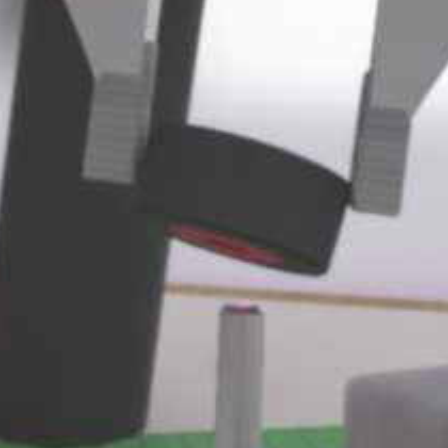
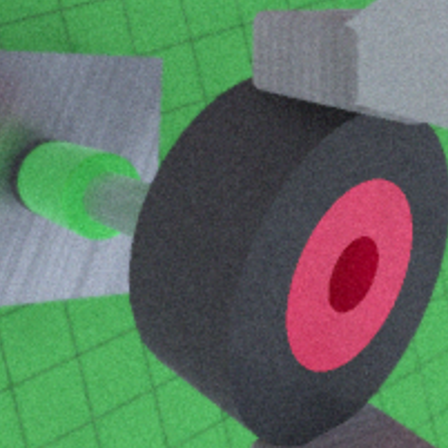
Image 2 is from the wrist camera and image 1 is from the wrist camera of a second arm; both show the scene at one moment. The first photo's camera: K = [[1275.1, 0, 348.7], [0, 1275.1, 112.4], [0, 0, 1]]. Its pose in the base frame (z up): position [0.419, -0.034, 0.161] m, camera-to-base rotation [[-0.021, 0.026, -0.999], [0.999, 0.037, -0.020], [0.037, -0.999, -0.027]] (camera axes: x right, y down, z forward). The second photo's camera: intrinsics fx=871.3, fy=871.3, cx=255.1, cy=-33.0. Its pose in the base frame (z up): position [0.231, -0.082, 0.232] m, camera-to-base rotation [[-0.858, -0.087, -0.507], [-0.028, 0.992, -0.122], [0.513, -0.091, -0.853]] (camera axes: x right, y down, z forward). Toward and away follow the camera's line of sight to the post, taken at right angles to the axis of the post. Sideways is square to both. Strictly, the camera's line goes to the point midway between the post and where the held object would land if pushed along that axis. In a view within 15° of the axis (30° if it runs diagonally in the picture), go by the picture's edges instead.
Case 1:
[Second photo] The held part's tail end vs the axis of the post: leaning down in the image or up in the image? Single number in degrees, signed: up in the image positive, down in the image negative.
-8
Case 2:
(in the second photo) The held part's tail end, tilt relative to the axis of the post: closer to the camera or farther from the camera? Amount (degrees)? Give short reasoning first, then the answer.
Leading end at [250, 218]
10 mm back along its center line: [304, 248]
If it were straight, that would be at [290, 231]
The difference has a component of 21.7 px farther from the camera
At about 6.51 px/mm, that's 21.7 / 6.51 = 3.3 mm
Its tail end leans asin(3.3 / 10) = 19° that way, so its leading end points closer to the camera
So: farther, 19°
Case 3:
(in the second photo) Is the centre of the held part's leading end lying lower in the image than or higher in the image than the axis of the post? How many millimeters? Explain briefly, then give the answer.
Leading end at [250, 218], post at [206, 234]
Gap along the axis ≈ 11.1 mm
Pushed straight on, it lands at [211, 207]
Its miss has a component of 27.2 px up in the image
Scale that way ≈ 7.13 px/mm
Offset = 27.2 / 7.13 = 3.8 mm
So: higher, 3.8 mm
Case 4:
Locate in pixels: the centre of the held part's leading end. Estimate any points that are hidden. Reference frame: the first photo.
[225, 245]
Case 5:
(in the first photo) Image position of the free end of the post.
[242, 303]
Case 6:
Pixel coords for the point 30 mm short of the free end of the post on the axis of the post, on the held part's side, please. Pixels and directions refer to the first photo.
[247, 151]
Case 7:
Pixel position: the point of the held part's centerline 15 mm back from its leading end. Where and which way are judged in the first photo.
[248, 174]
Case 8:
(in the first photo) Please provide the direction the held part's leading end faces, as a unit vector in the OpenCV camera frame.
[-0.28, 0.93, -0.24]
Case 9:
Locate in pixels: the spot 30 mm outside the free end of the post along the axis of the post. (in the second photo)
[327, 278]
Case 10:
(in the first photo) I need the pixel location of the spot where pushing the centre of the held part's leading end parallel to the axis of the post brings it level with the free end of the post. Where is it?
[223, 301]
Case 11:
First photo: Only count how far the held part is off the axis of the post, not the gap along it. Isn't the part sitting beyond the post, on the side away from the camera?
Yes
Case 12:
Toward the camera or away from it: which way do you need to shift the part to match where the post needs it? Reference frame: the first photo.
Toward
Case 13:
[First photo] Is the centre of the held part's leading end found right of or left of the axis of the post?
left
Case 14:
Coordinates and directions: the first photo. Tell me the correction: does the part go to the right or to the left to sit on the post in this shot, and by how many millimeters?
To the right, 3.7 millimeters
